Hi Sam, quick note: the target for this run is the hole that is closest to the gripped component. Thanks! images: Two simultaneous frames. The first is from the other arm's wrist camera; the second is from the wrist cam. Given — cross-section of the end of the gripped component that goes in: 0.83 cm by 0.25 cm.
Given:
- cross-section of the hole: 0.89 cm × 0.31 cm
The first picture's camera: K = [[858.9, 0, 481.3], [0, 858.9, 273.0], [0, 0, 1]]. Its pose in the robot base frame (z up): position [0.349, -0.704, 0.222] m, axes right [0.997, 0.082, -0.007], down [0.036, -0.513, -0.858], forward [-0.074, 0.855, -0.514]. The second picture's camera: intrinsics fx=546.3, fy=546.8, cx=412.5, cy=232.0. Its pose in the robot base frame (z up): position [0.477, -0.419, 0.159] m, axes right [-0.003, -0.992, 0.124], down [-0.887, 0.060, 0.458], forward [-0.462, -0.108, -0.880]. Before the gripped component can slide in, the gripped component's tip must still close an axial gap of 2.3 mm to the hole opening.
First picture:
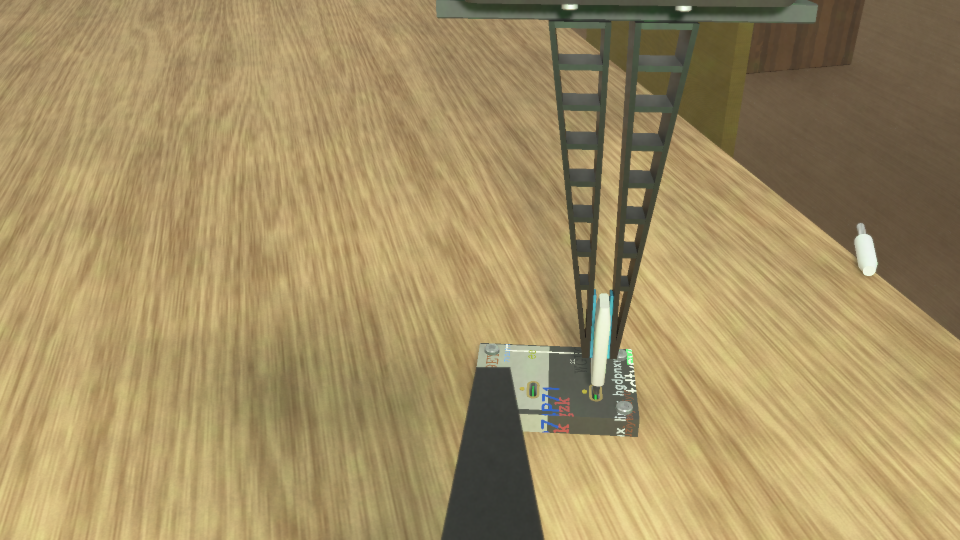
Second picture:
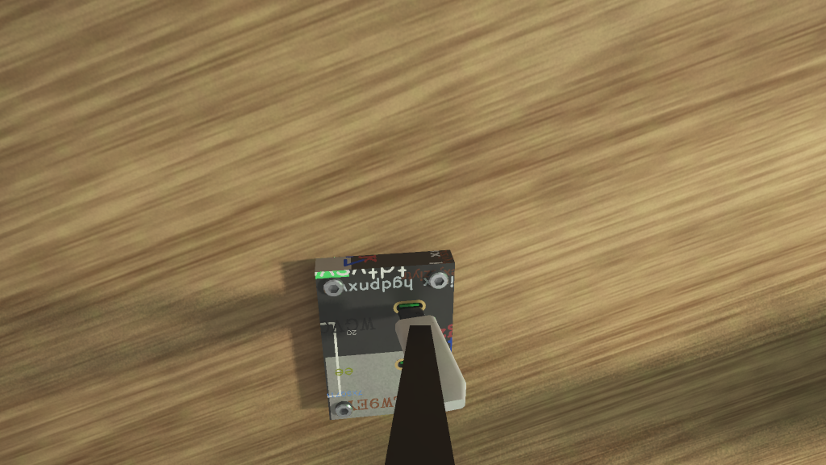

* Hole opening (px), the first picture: (595, 392)
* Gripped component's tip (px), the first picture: (595, 387)
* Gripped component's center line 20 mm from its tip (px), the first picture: (599, 350)
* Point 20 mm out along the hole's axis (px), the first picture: (598, 351)
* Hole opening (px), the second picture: (409, 306)
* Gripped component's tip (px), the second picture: (409, 310)
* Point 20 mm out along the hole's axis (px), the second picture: (417, 345)
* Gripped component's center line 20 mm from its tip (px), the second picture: (425, 348)
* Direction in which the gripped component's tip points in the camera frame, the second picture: [-0.24, -0.44, 0.86]
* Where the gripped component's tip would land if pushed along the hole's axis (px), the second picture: (409, 306)
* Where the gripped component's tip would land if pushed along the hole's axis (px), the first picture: (595, 392)

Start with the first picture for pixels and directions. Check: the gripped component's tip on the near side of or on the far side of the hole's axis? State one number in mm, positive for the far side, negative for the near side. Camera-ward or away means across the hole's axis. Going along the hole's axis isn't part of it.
0.2

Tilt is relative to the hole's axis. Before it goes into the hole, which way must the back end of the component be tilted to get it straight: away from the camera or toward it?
The back end must be tilted 7° away from the camera.

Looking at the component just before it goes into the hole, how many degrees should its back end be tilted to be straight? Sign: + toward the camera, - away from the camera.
-7°

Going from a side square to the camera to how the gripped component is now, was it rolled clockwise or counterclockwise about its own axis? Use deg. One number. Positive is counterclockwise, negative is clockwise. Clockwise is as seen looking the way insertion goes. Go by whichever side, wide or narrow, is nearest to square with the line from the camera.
5

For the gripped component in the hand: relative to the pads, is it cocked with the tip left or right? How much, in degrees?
0°

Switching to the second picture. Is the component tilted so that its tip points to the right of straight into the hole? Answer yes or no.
no

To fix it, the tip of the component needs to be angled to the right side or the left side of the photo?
It needs to be angled to the right side.
